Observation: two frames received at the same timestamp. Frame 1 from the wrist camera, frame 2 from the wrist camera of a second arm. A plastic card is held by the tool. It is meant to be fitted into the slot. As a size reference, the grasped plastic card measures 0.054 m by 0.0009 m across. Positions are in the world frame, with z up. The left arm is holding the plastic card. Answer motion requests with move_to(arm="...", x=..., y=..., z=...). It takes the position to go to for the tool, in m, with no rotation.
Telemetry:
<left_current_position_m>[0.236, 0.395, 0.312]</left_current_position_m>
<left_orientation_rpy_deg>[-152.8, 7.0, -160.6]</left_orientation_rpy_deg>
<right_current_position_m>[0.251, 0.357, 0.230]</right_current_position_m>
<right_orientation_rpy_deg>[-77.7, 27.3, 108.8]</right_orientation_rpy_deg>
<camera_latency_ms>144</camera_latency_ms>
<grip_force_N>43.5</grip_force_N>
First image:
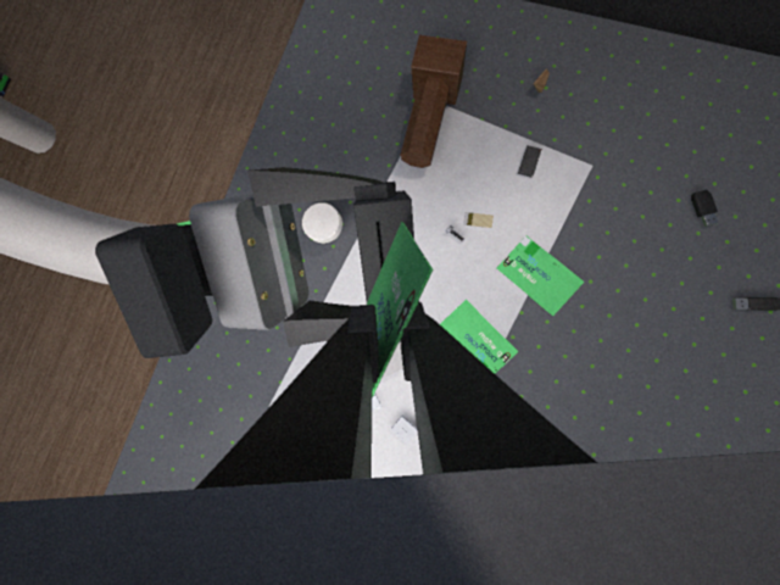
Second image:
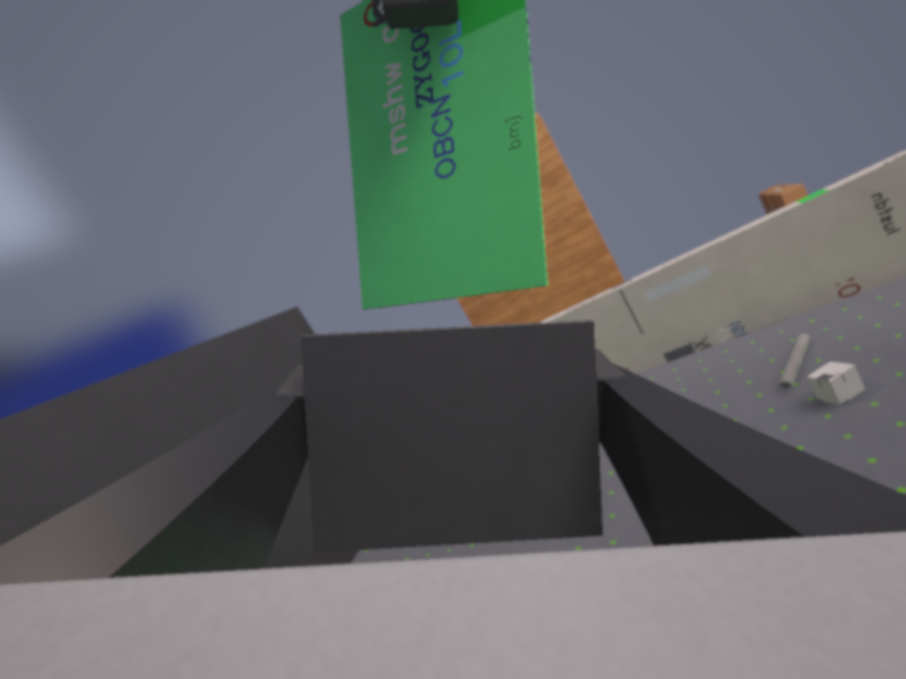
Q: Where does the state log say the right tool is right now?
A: [0.251, 0.357, 0.230]
